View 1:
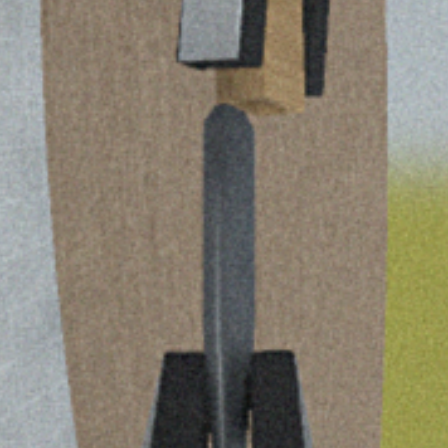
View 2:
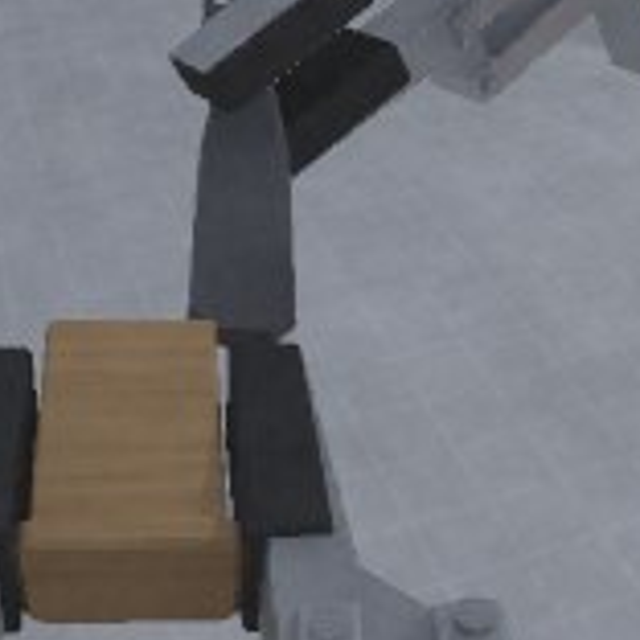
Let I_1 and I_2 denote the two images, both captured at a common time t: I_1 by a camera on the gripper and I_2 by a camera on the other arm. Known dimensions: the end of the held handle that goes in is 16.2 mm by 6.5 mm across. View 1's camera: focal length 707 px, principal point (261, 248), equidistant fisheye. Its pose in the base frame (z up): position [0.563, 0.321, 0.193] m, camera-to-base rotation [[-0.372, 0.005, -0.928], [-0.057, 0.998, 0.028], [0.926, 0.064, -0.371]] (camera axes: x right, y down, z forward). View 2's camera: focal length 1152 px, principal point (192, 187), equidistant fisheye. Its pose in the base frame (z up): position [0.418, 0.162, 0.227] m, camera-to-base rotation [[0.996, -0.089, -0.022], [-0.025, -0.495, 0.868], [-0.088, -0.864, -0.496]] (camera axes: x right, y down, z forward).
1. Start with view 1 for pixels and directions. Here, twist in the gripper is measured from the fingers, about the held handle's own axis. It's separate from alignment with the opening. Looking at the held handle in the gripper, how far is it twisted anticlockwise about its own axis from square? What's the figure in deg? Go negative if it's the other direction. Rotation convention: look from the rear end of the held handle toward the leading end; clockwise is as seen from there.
+30
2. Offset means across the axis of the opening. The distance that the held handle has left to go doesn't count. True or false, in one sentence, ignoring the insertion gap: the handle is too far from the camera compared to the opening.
False, it is not too far from the camera.
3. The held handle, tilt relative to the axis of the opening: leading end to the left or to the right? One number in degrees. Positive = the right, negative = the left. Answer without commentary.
+1
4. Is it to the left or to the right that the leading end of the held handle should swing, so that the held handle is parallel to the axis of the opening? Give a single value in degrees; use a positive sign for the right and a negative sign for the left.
-1
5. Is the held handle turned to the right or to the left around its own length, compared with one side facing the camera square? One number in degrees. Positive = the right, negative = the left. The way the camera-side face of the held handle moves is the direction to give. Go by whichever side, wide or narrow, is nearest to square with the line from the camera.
-32
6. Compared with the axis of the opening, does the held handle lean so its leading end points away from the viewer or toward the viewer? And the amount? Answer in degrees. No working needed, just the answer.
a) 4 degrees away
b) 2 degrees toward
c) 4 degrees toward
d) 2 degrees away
a
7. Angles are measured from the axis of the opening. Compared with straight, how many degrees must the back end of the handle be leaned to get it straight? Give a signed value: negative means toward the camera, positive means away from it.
+4°
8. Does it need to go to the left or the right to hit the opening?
right
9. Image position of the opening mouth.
(262, 107)
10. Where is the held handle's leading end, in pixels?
(229, 109)
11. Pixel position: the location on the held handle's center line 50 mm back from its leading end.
(229, 332)
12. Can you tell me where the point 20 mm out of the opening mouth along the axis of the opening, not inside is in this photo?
(263, 188)
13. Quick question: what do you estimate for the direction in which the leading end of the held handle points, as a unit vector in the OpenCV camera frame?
[0.00, -1.00, 0.08]
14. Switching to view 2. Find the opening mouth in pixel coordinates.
(131, 354)
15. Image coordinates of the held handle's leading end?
(241, 338)
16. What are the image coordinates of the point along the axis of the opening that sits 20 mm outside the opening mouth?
(132, 267)
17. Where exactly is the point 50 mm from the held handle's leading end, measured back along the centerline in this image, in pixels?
(244, 147)
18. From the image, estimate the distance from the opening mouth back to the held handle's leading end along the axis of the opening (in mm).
3.0 mm
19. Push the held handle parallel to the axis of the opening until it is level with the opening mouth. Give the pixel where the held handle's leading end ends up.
(242, 353)
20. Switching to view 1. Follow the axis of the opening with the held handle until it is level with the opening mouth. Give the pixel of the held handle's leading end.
(229, 96)
